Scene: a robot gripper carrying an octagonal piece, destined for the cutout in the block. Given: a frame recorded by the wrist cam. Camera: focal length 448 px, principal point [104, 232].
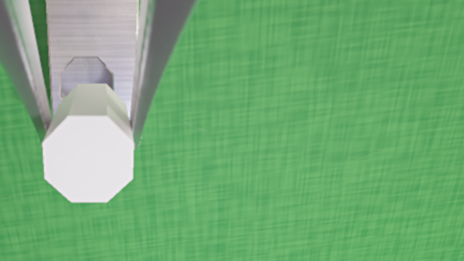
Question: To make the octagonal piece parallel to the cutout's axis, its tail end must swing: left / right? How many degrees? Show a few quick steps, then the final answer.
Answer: Leading end at [92, 118]
50 mm back along its center line: [89, 150]
If it were straight, that would be at [98, 149]
The difference has a component of 9.4 px left
At about 2.66 px/mm, that's 9.4 / 2.66 = 3.5 mm
Its tail end leans asin(3.5 / 50) = 4° that way, so its leading end points right
=> 4 deg right
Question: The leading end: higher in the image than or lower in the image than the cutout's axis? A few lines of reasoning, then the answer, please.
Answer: Leading end at [92, 118], cutout at [86, 85]
Gap along the axis ≈ 84.6 mm
Pushed straight in, it lands at [86, 87]
Its miss has a component of 1.7 px down in the image
Scale that way ≈ 1.62 px/mm
Offset = 1.7 / 1.62 = 1.0 mm
=> Lower
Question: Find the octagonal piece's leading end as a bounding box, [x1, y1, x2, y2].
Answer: [59, 83, 126, 150]
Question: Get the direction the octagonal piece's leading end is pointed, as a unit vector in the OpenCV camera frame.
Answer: [0.00, -0.47, 0.88]
